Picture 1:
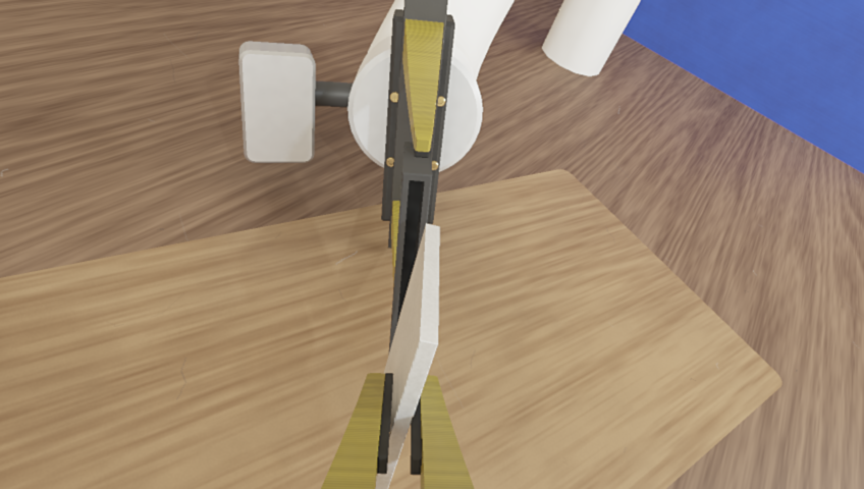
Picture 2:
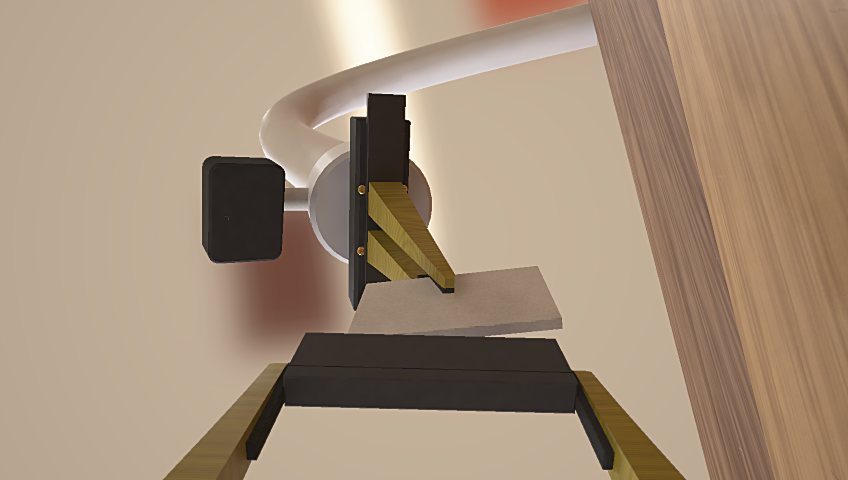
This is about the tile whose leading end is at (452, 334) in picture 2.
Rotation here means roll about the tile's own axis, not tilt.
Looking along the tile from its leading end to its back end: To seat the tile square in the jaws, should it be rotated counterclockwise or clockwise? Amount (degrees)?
9.9° clockwise
